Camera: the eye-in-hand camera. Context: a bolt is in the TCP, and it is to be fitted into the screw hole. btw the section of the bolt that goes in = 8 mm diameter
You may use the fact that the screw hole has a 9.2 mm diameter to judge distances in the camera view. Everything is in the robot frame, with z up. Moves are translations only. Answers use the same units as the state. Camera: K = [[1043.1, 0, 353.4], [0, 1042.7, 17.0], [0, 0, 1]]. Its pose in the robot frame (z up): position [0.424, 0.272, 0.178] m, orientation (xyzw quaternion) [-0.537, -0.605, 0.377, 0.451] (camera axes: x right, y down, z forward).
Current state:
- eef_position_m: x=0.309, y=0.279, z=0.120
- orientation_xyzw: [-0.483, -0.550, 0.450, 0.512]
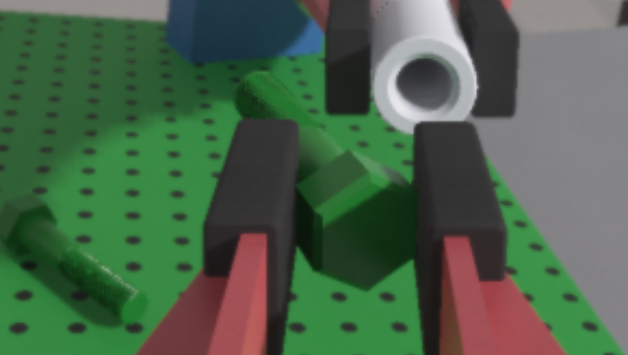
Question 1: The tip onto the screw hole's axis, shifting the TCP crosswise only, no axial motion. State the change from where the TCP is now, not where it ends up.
x=0.000, y=0.025, z=0.002
